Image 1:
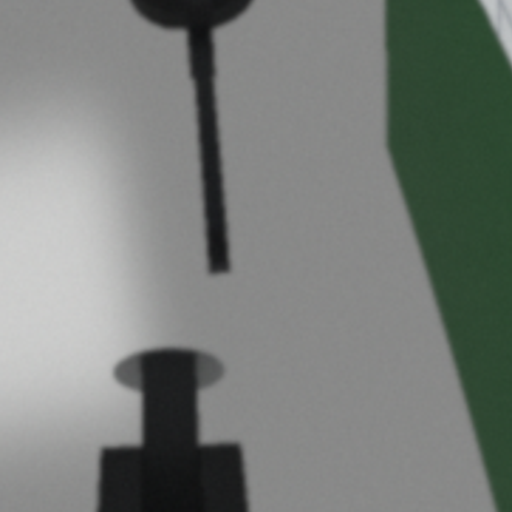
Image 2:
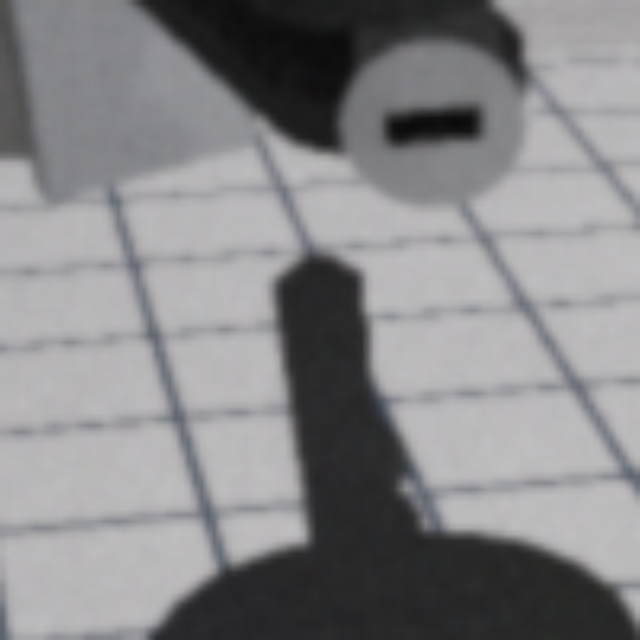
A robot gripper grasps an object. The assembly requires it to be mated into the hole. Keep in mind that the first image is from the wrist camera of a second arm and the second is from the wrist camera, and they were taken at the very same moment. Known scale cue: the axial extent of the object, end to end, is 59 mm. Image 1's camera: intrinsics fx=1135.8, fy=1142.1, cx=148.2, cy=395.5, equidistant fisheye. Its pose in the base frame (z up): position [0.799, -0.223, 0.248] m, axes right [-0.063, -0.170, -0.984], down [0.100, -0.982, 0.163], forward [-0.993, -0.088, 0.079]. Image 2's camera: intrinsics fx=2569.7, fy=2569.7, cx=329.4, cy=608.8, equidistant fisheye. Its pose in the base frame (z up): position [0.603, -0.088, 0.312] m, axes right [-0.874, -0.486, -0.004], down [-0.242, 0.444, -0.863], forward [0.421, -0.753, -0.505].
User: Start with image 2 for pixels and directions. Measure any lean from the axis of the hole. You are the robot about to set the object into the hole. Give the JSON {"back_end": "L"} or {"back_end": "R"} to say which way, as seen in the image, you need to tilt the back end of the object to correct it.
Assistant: {"back_end": "L"}
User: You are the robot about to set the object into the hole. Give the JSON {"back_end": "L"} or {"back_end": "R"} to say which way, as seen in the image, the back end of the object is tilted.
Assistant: {"back_end": "R"}
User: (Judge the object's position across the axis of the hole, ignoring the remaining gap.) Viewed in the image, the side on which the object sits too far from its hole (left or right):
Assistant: Left
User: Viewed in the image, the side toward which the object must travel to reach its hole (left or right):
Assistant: Right
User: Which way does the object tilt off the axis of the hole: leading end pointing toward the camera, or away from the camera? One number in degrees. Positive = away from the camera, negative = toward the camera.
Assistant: +1
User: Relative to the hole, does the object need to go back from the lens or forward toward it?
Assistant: Forward toward the lens, 6.2 mm.
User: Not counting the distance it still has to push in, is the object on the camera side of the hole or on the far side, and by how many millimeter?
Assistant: On the far side, 6.2 mm.
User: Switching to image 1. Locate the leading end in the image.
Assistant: [219, 268]
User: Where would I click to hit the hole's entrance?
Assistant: [168, 372]
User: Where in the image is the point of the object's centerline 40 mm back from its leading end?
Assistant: [197, 11]
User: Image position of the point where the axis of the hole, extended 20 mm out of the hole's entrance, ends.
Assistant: [164, 216]
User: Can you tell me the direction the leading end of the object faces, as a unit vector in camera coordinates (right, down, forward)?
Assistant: [0.03, 0.88, -0.48]
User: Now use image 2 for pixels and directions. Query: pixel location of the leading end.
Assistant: [318, 270]
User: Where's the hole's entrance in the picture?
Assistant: [433, 125]
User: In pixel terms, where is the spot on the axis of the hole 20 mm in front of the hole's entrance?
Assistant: [446, 269]
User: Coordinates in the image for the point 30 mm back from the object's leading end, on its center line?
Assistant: [364, 521]
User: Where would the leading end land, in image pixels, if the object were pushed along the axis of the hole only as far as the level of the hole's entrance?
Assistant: [318, 213]
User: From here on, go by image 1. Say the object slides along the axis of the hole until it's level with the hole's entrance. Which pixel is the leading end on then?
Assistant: [222, 337]
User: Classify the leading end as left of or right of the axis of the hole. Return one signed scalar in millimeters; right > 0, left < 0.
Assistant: +5.9
